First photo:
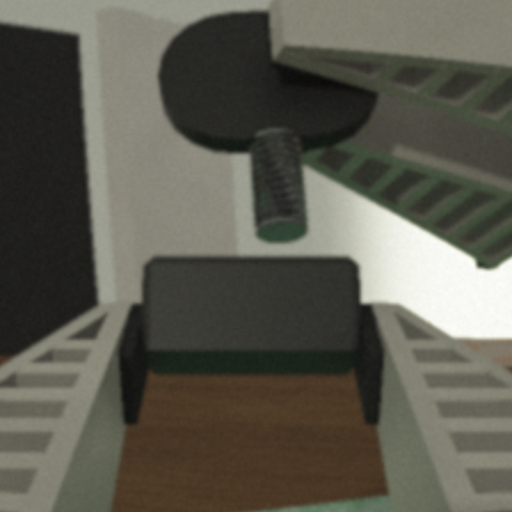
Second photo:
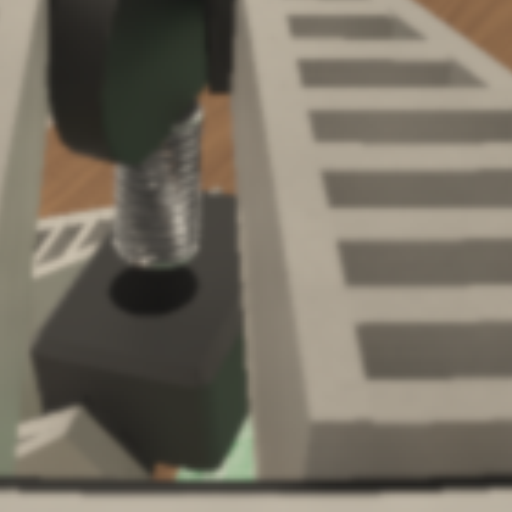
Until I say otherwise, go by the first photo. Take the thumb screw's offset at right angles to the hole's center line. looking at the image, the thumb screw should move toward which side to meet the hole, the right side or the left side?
the left side

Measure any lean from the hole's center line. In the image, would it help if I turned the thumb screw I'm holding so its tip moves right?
No

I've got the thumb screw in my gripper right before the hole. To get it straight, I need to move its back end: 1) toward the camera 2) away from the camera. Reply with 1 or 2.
1

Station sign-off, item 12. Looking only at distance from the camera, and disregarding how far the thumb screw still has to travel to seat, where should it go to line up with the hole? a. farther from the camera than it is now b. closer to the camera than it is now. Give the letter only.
b

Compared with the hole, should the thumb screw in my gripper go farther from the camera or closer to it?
It should go closer to the camera.
